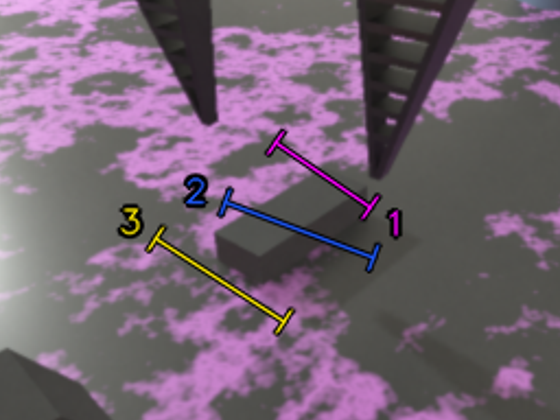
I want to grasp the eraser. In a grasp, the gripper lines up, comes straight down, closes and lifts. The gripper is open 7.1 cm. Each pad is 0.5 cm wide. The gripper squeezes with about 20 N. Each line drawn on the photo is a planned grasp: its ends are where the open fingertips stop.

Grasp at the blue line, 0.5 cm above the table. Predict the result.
It's held firmly, and lifts cleanly.
